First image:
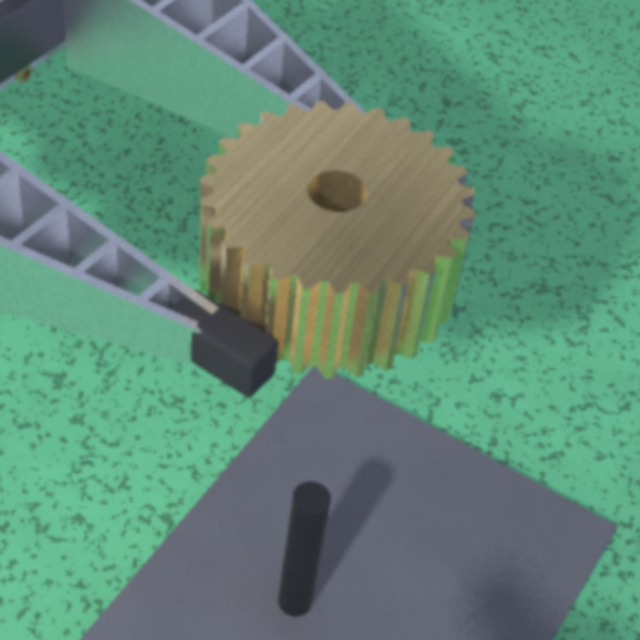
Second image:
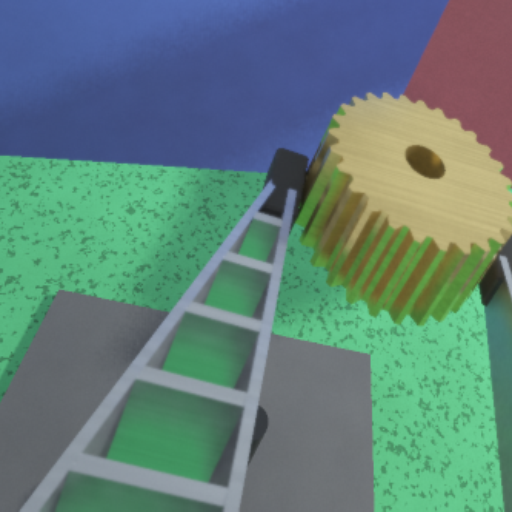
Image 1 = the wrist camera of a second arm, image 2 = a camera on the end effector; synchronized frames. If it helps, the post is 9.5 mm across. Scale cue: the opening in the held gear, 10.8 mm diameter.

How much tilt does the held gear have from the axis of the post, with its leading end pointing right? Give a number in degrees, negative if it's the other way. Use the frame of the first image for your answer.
+0.8
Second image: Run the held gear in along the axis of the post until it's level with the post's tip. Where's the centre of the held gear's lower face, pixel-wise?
(281, 428)
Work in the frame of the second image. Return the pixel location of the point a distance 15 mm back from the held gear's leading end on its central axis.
(411, 185)
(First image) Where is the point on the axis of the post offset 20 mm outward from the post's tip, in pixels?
(319, 448)
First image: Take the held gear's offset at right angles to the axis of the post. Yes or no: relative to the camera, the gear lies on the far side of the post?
No
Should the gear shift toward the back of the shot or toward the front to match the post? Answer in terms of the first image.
Toward the back
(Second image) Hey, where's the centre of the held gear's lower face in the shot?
(387, 228)
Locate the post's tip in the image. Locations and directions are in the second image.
(253, 421)
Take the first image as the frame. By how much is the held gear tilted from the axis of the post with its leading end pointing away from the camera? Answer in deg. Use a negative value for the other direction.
+1.3
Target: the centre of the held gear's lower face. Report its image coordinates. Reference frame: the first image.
(326, 277)
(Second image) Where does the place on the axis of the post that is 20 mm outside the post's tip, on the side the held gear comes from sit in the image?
(273, 380)
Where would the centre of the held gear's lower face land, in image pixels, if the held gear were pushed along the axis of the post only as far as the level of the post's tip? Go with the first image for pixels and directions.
(290, 521)
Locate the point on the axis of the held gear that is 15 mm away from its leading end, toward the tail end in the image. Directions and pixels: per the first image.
(333, 222)
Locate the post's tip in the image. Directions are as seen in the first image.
(311, 497)
